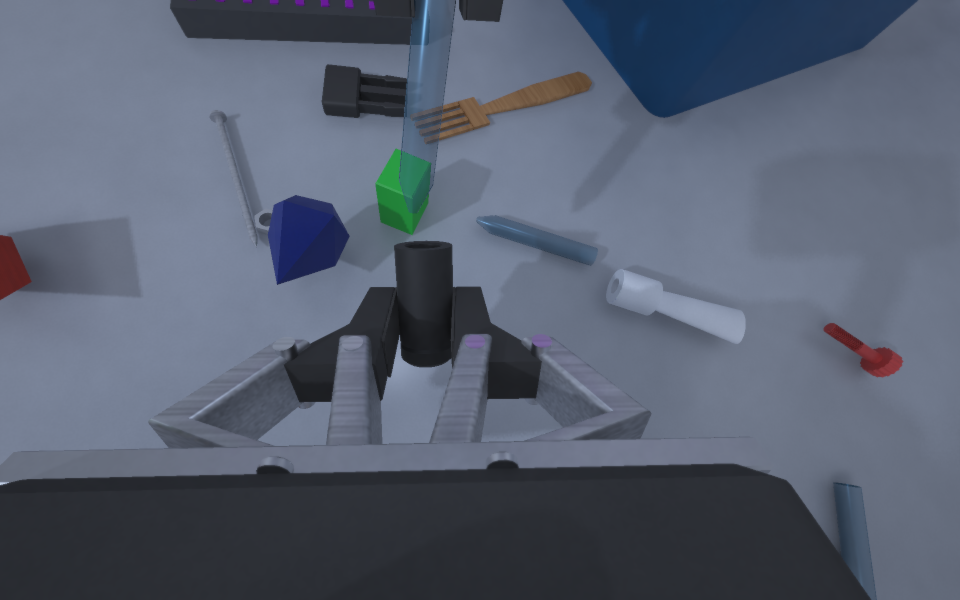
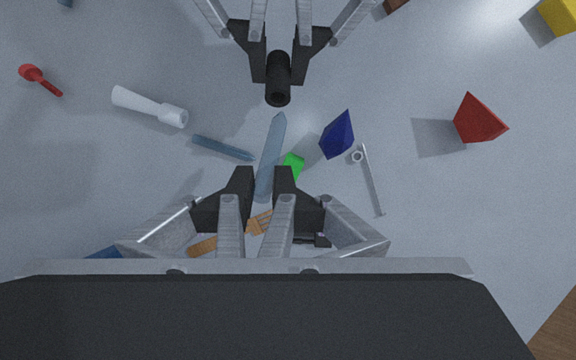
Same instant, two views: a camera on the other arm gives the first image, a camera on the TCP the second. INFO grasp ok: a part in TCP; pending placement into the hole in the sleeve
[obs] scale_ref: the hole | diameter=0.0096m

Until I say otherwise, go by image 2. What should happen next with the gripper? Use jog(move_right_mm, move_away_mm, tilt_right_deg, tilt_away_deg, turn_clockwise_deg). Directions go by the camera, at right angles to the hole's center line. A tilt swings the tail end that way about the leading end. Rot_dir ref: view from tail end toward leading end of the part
jog(-2.6, -2.4, 9, 10, 0)
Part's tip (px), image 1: x=413, y=212
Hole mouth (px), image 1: x=423, y=245
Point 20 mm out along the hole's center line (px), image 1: x=420, y=167
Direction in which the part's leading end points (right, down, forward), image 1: [-0.18, 0.88, 0.44]
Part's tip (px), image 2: x=281, y=112
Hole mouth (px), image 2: x=277, y=98
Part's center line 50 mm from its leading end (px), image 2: x=264, y=182
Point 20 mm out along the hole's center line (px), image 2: x=277, y=125
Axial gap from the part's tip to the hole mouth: 9 mm
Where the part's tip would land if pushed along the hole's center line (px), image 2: x=282, y=101
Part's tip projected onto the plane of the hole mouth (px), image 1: x=414, y=243
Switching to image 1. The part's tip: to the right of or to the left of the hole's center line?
Left
